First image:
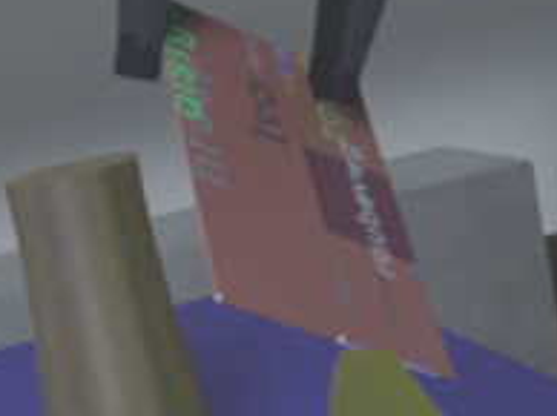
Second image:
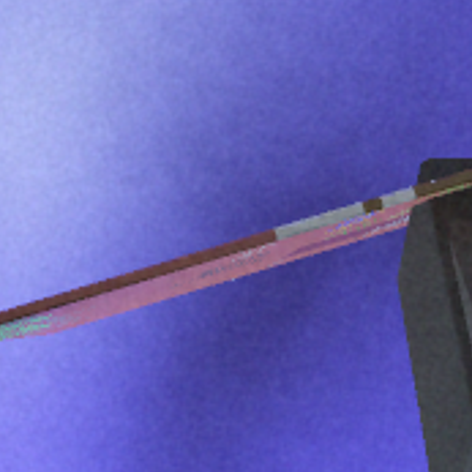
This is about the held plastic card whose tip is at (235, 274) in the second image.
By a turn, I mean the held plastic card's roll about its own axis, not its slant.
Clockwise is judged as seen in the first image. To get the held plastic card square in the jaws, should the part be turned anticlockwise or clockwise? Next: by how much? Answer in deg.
16.8° anticlockwise
